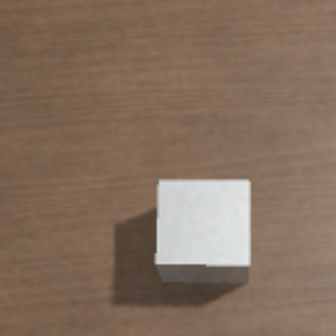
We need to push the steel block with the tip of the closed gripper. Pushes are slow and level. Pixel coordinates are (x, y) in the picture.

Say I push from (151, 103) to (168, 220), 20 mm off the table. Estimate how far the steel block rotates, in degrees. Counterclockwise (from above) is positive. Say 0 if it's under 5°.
32
